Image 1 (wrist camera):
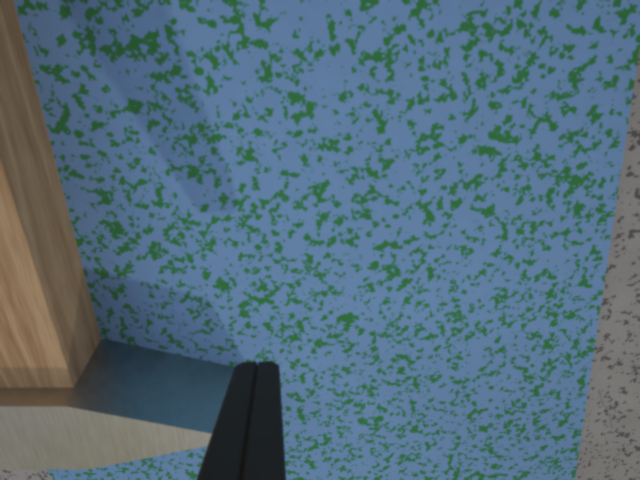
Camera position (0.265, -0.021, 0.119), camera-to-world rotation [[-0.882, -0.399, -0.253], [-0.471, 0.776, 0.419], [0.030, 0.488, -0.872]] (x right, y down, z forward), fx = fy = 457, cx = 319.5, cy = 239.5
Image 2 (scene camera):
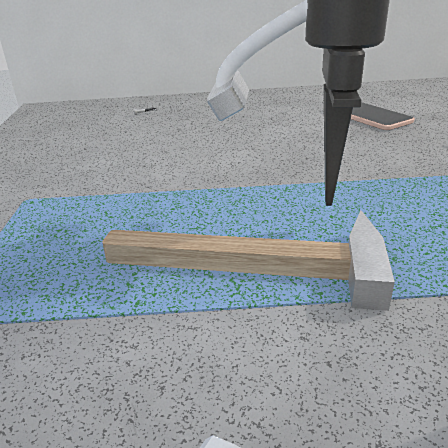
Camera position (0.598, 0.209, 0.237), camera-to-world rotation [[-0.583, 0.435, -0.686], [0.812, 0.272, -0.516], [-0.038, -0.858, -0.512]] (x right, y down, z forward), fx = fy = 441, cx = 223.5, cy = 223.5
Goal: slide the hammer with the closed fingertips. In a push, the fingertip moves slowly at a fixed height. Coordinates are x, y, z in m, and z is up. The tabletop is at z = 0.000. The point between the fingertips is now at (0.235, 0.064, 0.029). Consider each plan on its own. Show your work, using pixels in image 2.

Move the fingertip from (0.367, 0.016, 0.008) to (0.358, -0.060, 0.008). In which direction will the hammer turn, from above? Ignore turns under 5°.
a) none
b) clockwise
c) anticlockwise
Center of mass: (348, 260)
Path: (208, 274) to (150, 243)
Looking along the push, its line passes 0.085 m left of the center of mass.
Pushing on the left turns it clockwise.
Answer: b

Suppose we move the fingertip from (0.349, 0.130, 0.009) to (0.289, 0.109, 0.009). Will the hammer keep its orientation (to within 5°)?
Center of mass: (348, 260)
Path: (343, 312) to (348, 263)
The line of the push goes through the center of mass.
That leaves almost no lever to turn it.
Answer: Yes
